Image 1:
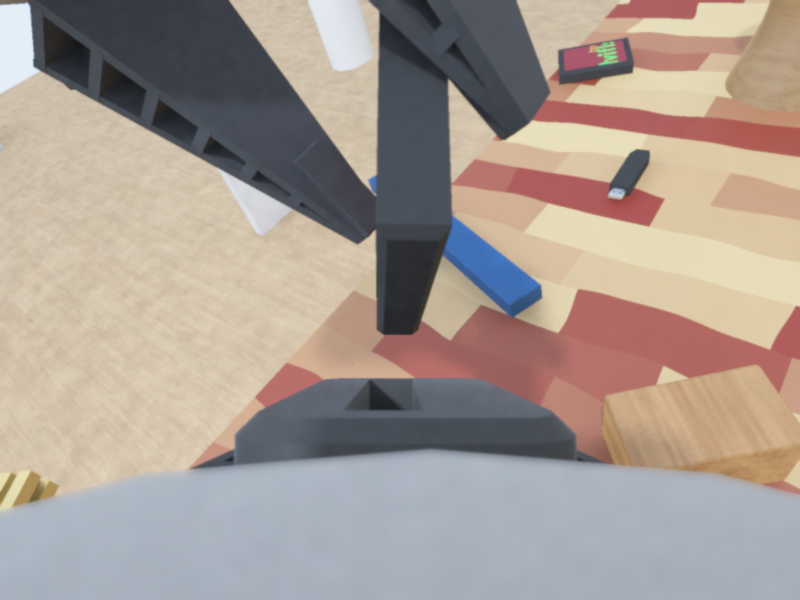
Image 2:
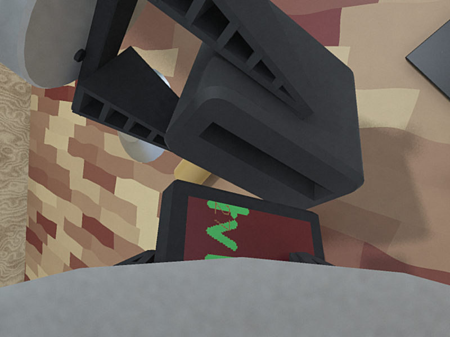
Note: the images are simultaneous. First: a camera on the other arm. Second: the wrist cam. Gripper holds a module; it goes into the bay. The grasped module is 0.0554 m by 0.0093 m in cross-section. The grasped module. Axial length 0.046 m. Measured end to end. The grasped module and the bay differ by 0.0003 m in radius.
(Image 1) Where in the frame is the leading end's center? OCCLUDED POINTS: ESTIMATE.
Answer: x=403, y=301
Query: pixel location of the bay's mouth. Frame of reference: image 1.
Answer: x=387, y=390
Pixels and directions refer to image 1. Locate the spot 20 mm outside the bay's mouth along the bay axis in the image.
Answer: x=388, y=280
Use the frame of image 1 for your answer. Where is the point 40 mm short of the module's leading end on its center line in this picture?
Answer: x=403, y=104
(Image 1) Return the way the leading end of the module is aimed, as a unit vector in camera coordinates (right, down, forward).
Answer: [0.00, 0.96, -0.29]
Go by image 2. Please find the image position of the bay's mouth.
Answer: x=270, y=166
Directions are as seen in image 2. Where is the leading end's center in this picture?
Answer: x=247, y=200
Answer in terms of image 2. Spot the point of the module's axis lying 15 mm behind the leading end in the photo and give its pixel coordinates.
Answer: x=248, y=245
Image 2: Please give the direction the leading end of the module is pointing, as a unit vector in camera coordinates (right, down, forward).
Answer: [0.01, -0.89, 0.46]
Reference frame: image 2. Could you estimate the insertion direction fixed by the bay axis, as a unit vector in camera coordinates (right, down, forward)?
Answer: [0.19, -0.81, 0.55]
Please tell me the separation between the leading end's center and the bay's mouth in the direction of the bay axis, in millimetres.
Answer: 16 mm
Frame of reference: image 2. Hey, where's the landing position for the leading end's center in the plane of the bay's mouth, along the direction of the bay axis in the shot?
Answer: x=253, y=162
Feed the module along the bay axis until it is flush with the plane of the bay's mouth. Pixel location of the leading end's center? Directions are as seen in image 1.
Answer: x=403, y=393
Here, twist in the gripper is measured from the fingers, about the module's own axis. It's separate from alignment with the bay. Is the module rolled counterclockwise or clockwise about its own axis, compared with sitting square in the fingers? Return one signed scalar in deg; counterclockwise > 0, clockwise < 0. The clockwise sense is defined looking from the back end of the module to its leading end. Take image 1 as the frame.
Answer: -30.0
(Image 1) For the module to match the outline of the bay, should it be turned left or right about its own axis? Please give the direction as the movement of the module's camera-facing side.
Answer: left
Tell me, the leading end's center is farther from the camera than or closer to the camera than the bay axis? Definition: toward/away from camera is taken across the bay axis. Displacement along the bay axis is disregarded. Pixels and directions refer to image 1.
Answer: closer
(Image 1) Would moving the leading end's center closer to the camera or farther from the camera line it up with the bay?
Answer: farther
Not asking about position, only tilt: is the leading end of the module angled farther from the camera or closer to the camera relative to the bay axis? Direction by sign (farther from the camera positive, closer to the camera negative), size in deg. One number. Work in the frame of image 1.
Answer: -11.9
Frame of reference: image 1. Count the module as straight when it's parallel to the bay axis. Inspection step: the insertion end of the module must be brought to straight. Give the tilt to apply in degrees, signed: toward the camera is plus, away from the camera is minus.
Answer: -11.9°
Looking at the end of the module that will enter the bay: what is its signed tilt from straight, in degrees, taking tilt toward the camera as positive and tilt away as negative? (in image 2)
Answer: 6.9°
